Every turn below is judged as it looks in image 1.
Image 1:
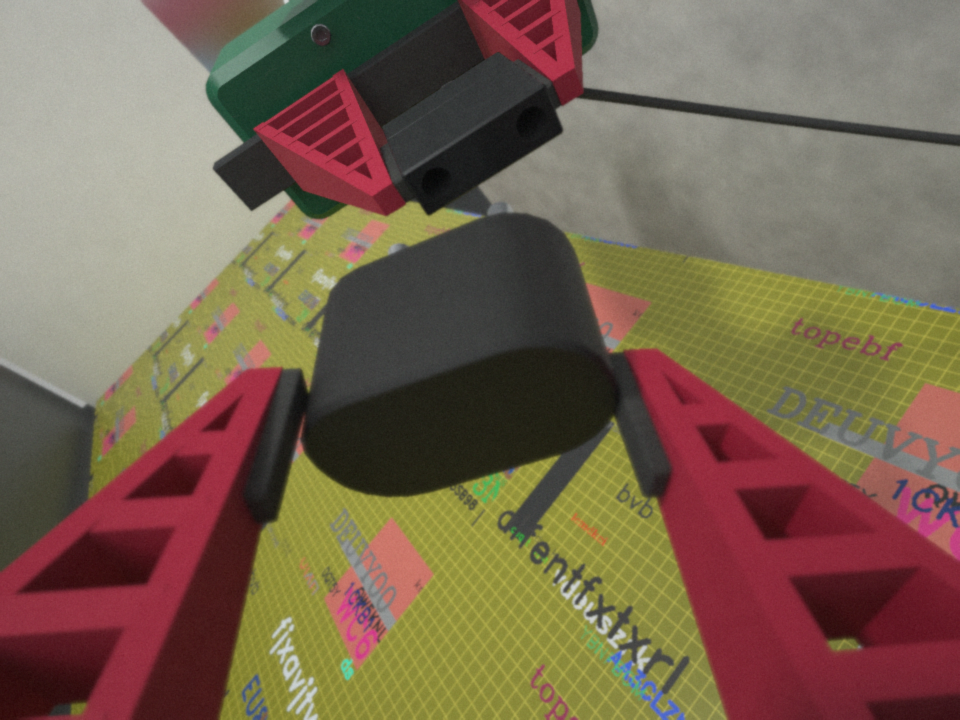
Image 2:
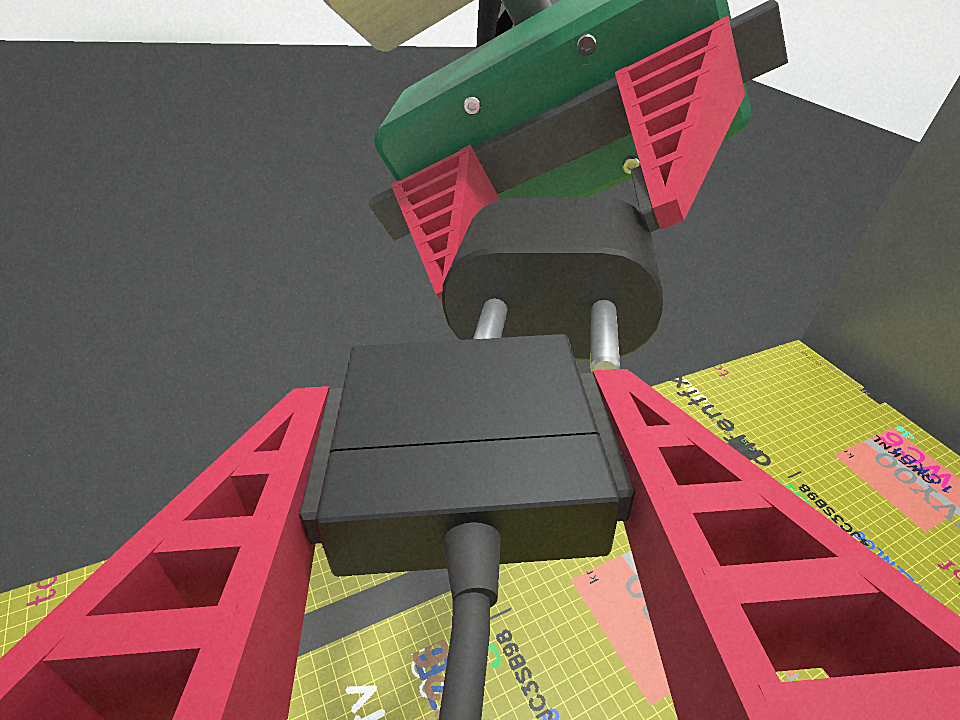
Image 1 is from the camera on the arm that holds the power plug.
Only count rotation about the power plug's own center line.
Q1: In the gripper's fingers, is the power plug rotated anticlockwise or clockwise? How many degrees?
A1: Anticlockwise, 23°
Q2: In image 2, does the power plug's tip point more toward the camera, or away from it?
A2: Toward
